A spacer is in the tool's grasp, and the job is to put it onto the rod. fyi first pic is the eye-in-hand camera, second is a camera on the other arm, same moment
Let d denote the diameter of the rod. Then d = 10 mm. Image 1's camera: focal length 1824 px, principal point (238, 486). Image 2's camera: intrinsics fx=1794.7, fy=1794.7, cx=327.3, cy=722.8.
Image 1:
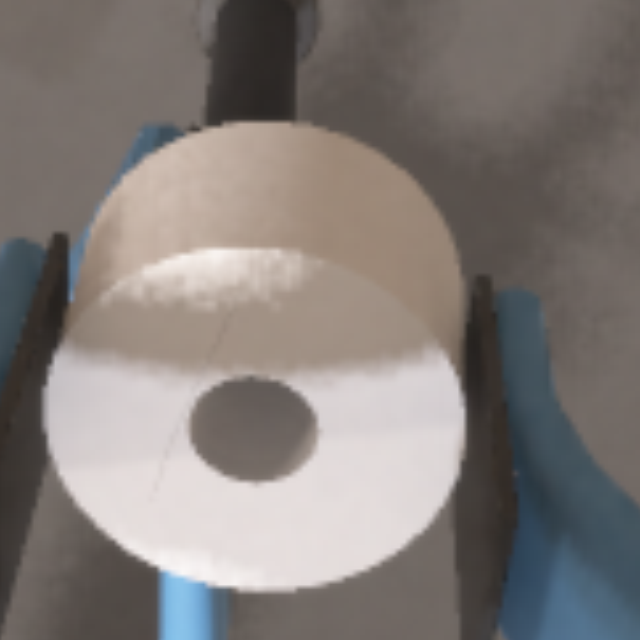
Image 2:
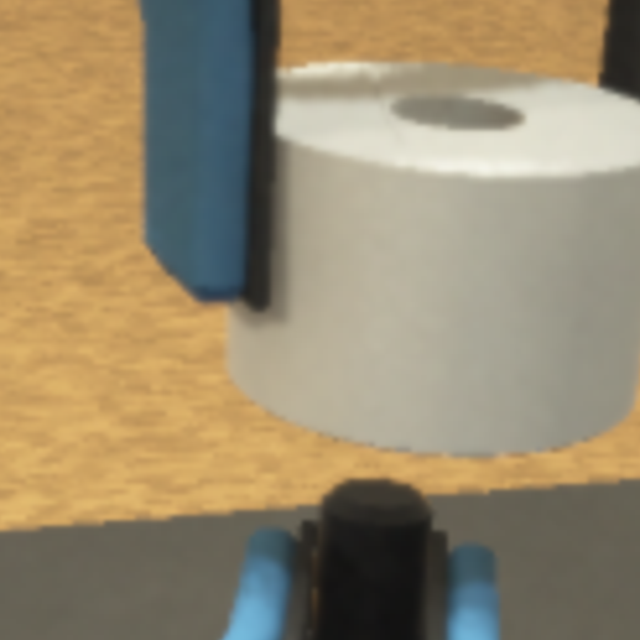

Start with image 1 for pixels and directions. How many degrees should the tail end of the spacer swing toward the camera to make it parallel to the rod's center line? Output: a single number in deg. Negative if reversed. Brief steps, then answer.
If it were straight, the spacer would be seen about 27° from end-on
It's seen about 32° from end-on
Its tail end leans 32 - 27 = 5° away from the camera, so its leading end points toward the camera
=> 5

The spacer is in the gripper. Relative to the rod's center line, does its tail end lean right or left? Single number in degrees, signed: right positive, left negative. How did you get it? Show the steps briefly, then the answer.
Leading end at (270, 292)
20 mm back along its center line: (254, 420)
If it were straight, that would be at (267, 402)
The difference has a component of 11.5 px left
At about 12.13 px/mm, that's 11.5 / 12.13 = 0.9 mm
Its tail end leans asin(0.9 / 20) = 3° that way, so its leading end points right
=> -3

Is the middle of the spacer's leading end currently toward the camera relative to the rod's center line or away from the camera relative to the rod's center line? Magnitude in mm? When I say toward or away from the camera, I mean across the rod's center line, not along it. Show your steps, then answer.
Image 1: leading end at (270, 292), rod at (243, 218)
Image 2: leading end at (430, 374), rod at (378, 491)
Let g be the gap along the axis, d the offset away from image 1's camera, and s the offset to the right in image 1
s ≈ 2.9 mm
In image 1 it looks 6.5 mm out along the axis: 0.41 g + 0.91 d - 0.02 s = 6.5
In image 2 it looks 10.2 mm out along the axis: 0.95 g - 0.29 d + 0.14 s = 10.2
Solving: g = 11.0 mm, d = 2.3 mm
=> away, 2.3 mm
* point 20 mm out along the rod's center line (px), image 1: (237, 315)
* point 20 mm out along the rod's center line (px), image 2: (399, 261)
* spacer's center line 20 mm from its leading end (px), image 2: (455, 132)
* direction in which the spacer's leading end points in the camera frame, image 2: [-0.07, 0.84, 0.53]
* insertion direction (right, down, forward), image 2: [-0.07, 0.89, 0.44]
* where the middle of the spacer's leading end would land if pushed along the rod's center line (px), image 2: (418, 497)
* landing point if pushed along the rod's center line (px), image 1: (272, 241)

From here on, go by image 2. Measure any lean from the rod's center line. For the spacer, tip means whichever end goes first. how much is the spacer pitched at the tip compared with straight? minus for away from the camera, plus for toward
-6°

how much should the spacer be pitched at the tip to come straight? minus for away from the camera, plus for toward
+6°
